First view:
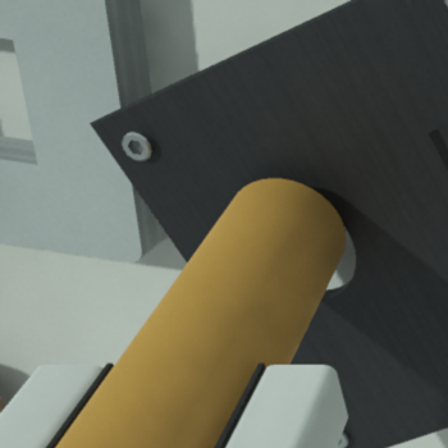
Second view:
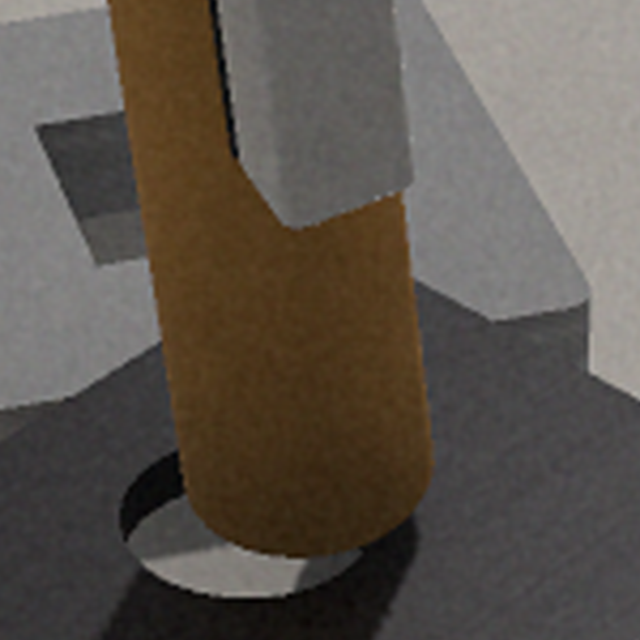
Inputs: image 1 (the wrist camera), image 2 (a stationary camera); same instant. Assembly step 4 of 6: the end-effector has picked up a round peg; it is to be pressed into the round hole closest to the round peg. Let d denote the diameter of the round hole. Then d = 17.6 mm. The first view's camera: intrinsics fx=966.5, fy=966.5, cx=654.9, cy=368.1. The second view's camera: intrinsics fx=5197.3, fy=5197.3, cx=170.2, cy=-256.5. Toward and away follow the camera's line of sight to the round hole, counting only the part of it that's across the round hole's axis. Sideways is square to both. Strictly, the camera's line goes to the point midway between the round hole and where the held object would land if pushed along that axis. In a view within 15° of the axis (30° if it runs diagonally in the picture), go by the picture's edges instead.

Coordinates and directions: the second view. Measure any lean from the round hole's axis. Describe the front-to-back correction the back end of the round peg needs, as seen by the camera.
Leaning away from the camera
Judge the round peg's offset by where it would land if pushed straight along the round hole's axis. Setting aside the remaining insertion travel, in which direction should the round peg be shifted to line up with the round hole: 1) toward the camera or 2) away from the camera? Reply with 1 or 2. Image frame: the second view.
1
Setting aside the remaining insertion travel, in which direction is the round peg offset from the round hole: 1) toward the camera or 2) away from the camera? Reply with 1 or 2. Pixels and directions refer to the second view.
2
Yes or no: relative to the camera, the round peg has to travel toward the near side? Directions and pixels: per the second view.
Yes
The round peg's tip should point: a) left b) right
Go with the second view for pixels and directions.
a
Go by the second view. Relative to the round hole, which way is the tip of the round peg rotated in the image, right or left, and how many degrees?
Right, 6 degrees
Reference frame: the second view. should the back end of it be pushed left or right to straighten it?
right
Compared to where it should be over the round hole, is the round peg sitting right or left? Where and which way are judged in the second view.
right
